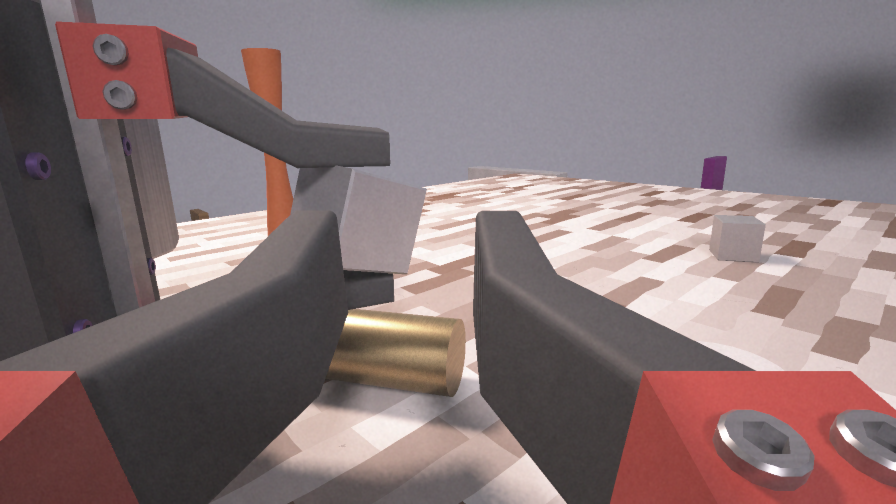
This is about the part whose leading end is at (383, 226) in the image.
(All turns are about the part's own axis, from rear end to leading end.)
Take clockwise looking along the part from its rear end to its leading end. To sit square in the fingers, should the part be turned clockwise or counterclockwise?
clockwise

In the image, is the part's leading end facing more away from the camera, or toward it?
toward

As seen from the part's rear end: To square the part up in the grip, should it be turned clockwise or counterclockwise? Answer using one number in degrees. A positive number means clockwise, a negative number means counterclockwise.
18

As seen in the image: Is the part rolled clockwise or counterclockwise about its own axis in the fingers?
clockwise

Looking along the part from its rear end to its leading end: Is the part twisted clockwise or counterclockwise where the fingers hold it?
counterclockwise
